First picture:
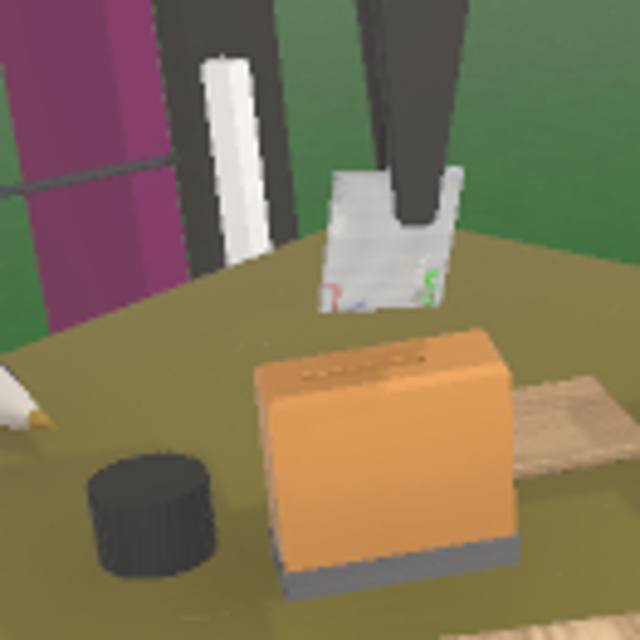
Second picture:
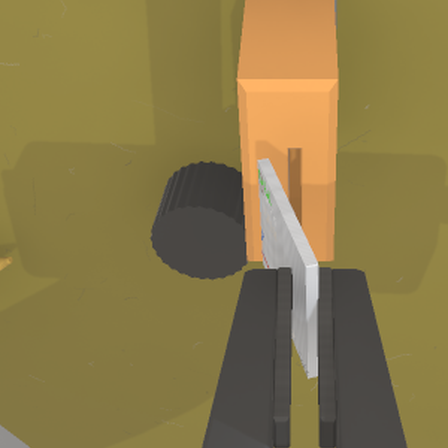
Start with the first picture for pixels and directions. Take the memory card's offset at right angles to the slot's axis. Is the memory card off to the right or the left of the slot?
It's off to the right.

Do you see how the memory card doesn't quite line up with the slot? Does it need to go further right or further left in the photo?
It needs to go further left.

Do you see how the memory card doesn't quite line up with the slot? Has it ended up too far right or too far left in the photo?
It's ended up too far right.

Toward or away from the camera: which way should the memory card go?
Toward the camera

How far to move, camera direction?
6.3 mm toward the camera.

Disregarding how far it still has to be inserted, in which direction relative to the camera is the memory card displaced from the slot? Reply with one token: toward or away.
away

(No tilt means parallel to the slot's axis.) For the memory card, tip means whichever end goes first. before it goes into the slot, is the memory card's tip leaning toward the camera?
no

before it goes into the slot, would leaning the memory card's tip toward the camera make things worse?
no

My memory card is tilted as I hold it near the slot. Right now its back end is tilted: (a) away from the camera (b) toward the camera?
b

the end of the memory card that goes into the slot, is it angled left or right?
left
